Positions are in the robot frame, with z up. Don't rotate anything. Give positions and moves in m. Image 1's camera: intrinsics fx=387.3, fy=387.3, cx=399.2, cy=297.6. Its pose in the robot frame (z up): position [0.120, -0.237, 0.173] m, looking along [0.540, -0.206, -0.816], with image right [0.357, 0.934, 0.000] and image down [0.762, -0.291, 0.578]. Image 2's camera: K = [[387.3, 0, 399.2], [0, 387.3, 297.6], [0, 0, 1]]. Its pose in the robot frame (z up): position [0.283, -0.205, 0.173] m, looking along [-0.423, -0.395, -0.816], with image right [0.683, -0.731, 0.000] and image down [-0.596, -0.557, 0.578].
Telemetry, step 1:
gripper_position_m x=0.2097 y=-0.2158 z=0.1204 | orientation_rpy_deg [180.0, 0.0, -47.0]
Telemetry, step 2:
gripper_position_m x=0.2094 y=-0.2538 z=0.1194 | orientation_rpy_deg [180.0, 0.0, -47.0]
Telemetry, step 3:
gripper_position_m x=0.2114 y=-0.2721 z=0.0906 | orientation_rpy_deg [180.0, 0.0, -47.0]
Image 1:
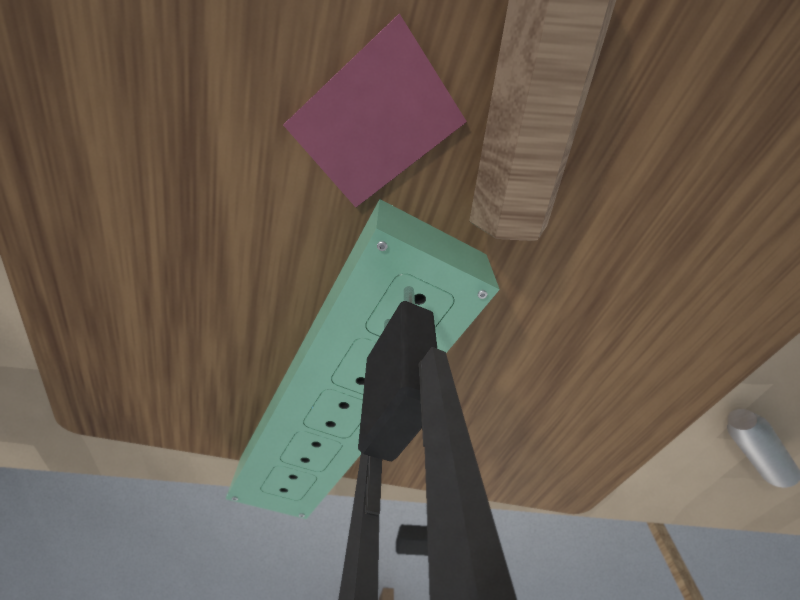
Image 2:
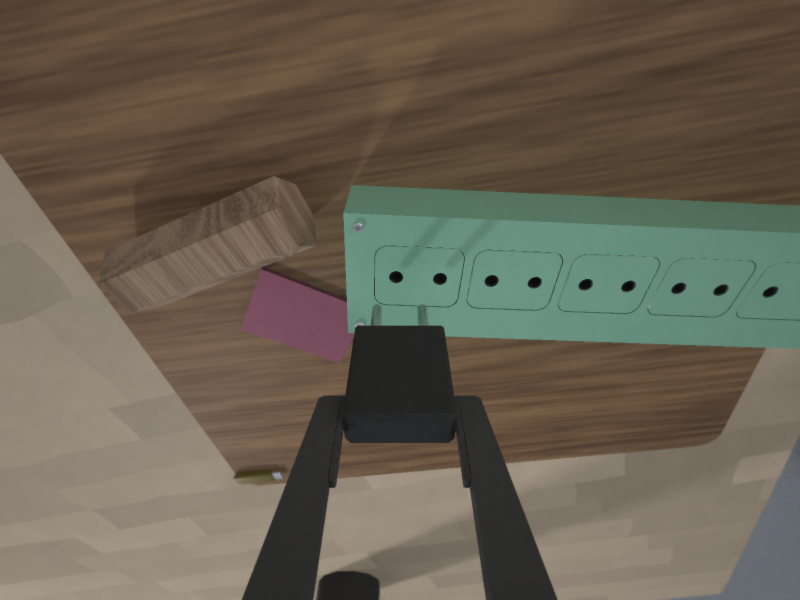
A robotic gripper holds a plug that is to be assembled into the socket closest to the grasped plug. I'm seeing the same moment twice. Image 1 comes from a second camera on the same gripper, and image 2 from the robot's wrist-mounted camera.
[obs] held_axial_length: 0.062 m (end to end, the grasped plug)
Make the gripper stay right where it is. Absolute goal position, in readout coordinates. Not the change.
x=0.2114 y=-0.2721 z=0.0906
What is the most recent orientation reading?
[180.0, 0.0, -47.0]
